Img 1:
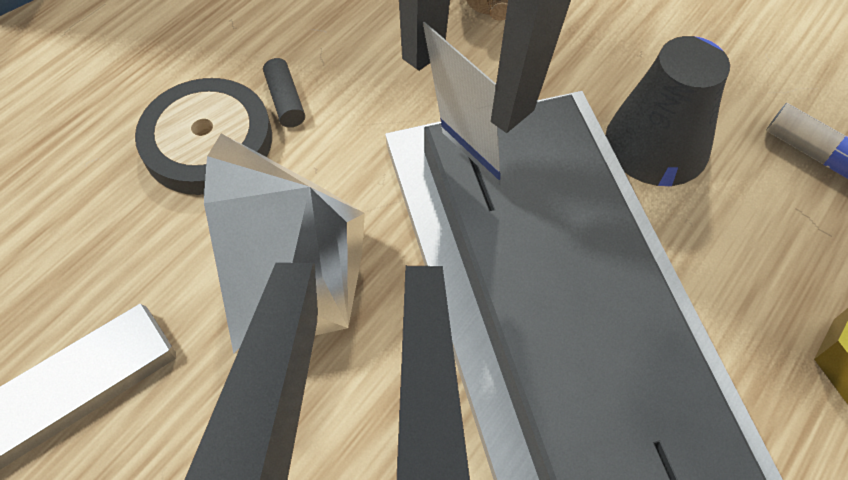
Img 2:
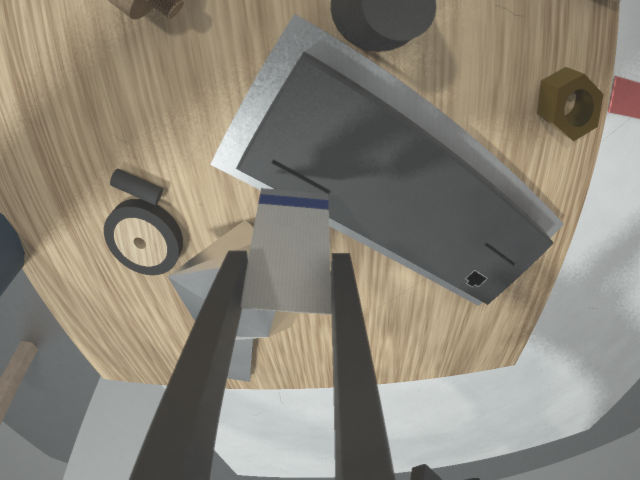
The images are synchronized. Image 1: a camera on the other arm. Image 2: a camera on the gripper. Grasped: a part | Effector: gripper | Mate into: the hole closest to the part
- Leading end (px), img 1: (471, 158)
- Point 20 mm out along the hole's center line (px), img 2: (299, 199)
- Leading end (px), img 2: (294, 191)

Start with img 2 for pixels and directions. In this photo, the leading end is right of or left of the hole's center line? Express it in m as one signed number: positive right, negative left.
-0.0024

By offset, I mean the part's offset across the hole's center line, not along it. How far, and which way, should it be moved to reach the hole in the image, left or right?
2.4 mm right
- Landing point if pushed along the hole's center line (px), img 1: (469, 174)
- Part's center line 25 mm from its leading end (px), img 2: (291, 233)
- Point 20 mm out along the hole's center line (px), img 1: (482, 140)
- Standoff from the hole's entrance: 0.0098 m
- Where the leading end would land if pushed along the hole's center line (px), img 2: (295, 181)
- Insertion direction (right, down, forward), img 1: [0.00, 0.50, 0.86]

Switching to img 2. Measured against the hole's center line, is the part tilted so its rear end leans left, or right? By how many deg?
2° right

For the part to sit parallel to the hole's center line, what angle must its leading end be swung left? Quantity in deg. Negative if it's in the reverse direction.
-2
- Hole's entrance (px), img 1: (478, 176)

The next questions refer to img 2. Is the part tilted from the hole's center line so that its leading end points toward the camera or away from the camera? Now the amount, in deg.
10° toward

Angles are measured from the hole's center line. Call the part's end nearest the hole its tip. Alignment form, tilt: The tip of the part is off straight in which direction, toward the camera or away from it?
The tip is off straight by 10° toward the camera.

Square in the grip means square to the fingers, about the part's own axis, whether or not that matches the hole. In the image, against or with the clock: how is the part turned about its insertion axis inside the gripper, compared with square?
with the clock

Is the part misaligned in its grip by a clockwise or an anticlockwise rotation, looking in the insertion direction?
Clockwise
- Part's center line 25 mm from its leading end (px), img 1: (466, 119)
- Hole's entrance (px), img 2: (301, 177)

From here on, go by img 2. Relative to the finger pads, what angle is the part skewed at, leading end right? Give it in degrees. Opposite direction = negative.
-1

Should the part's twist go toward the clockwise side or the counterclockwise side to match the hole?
clockwise

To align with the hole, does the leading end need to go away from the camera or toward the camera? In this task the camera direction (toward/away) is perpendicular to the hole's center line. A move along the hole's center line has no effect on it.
Toward

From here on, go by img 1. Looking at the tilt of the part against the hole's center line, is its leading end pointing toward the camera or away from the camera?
Away

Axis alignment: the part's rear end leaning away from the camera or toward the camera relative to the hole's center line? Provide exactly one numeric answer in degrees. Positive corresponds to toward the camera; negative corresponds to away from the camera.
9
